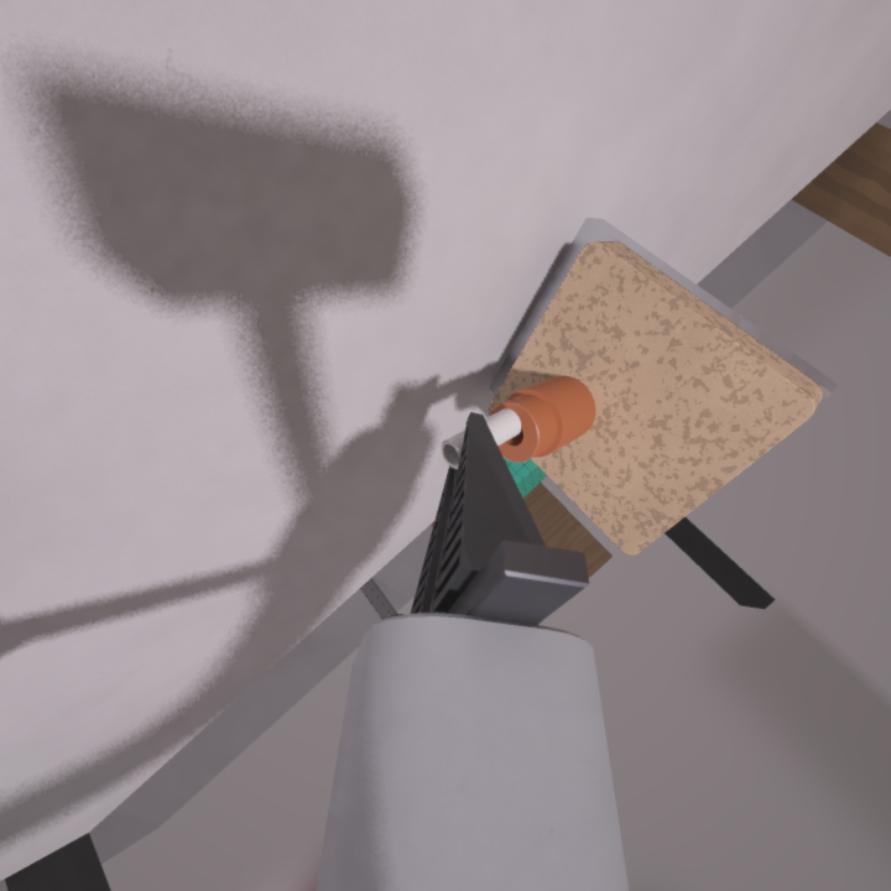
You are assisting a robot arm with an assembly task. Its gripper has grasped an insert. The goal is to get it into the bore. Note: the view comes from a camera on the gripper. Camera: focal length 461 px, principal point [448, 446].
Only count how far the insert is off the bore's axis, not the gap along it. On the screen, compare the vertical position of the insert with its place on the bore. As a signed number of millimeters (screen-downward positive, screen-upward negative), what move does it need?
+3.6 mm
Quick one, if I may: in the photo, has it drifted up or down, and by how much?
Up, 3.6 mm
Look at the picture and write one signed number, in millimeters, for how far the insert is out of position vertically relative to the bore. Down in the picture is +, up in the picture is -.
-3.6 mm
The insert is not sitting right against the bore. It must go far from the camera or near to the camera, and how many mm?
Far from the camera, by 6.1 mm.
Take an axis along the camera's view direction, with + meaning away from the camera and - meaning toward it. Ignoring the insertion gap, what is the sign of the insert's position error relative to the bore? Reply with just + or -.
-
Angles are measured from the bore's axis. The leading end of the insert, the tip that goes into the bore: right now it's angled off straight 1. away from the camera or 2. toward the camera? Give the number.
2
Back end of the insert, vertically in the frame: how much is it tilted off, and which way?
4°, down
